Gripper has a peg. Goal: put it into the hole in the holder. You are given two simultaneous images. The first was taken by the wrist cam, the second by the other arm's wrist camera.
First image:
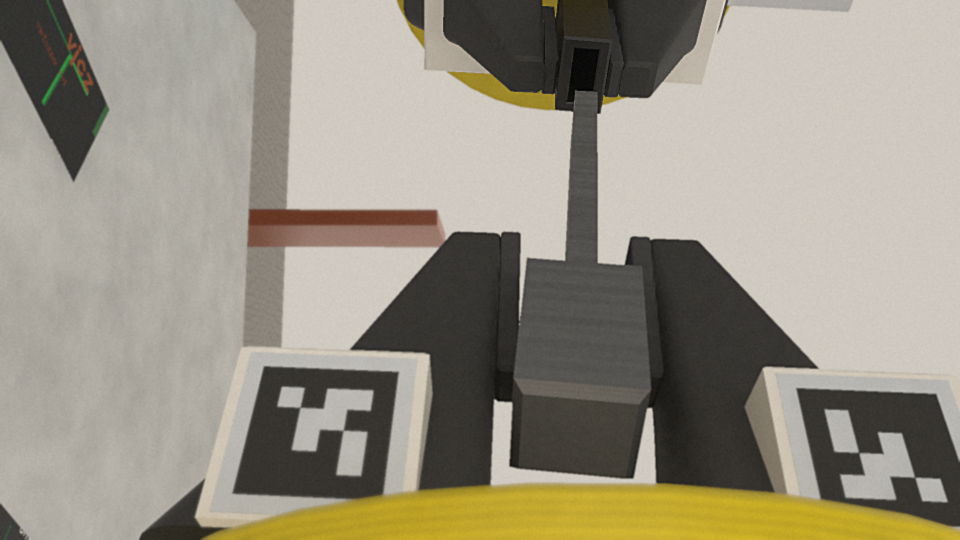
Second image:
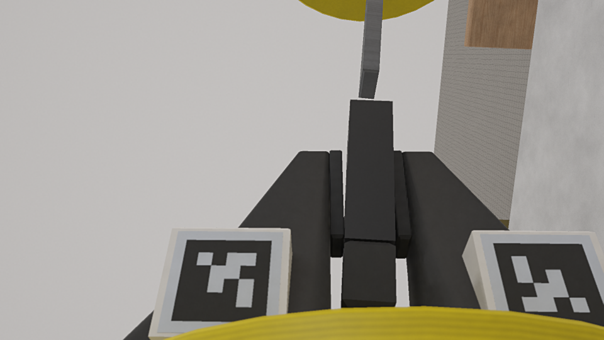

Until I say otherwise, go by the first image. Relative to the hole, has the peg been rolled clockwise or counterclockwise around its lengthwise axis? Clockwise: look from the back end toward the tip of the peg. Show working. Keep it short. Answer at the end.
Across its tip, its midline runs from [575, 115] to [591, 116]
Matched to the hole, that would run from [575, 115] to [591, 117]
So it's rolled about 2° counterclockwise
So: counterclockwise

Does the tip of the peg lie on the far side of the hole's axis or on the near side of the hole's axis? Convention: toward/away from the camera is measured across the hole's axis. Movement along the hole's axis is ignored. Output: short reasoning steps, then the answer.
The first image: tip at [583, 116], hole at [582, 77]
The second image: tip at [368, 85], hole at [368, 121]
Let g be the gap along the axis, d the offset away from the first image's camera, and s the offset to the right in the first image
s ≈ -0.2 mm
In the first image it looks 6.1 mm out along the axis: 0.42 g + 0.91 d = 6.1
In the second image it looks 7.5 mm out along the axis: 0.78 g - 0.61 d + 0.15 s = 7.5
Solving: g = 10.9 mm, d = 1.7 mm
So: far side

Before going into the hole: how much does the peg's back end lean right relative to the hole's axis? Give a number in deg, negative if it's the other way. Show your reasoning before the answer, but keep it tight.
Tip at [583, 116]
50 mm back along its center line: [578, 320]
If it were straight, that would be at [595, 325]
The difference has a component of 16.4 px left
At about 9.0 px/mm, that's 16.4 / 9.0 = 1.8 mm
Its back end leans asin(1.8 / 50) = 2° that way, so its tip points right
So: -2

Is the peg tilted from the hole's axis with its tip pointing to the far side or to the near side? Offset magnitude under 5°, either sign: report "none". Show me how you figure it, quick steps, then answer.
If it were straight, the peg would be seen about 28° from end-on
It's seen about 27° from end-on
Its back end leans 28 - 27 = 1° to the near side, so its tip points to the far side
So: none
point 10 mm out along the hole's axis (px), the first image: [584, 104]
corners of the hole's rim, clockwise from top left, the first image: [574, 48], [599, 50], [591, 104], [567, 102]
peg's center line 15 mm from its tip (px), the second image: [371, 36]
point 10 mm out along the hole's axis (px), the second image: [369, 84]
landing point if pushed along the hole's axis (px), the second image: [367, 126]
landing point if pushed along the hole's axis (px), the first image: [582, 85]
